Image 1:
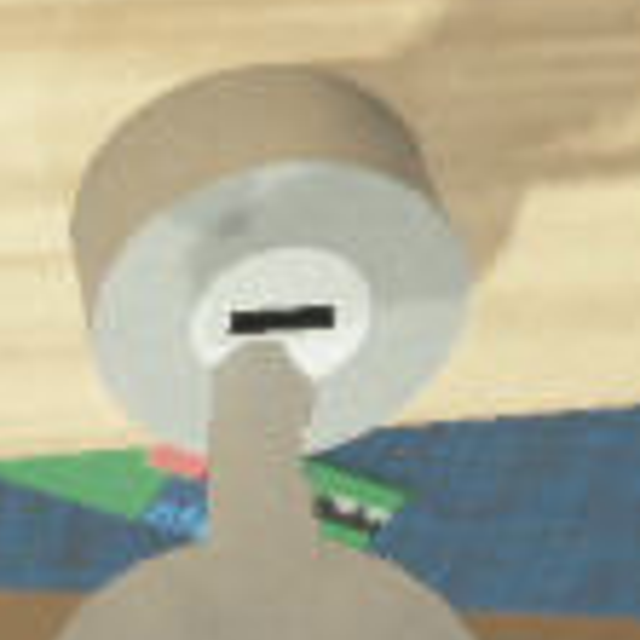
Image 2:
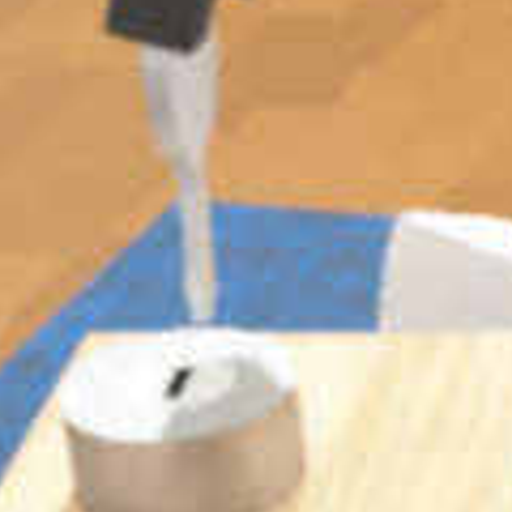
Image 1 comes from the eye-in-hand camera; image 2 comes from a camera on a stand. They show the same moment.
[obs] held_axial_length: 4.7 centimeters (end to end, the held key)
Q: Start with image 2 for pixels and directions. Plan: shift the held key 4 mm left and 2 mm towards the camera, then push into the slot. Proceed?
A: Not yet. Tilt the held key's rear end 3° left and 11° towards the camera, pivoting on its tip. Roll it 3° clockwise, as seen from its rear end. Then make that move, and guide it straight in.
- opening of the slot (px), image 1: x=282, y=319
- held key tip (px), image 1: x=265, y=348
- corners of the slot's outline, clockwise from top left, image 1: x=230, y=311, x=335, y=303, x=333, y=327, x=228, y=335
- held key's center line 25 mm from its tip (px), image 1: x=265, y=608
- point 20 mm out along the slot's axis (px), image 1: x=339, y=505
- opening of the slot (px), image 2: x=178, y=383
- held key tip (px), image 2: x=203, y=320
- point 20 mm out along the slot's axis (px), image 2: x=156, y=232
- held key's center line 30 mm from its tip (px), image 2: x=181, y=73
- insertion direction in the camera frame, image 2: [0.12, 0.89, 0.45]
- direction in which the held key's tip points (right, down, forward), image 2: [0.08, 0.96, 0.27]
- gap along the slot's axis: 7 mm
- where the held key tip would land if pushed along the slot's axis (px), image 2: x=210, y=372
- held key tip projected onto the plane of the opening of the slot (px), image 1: x=247, y=288
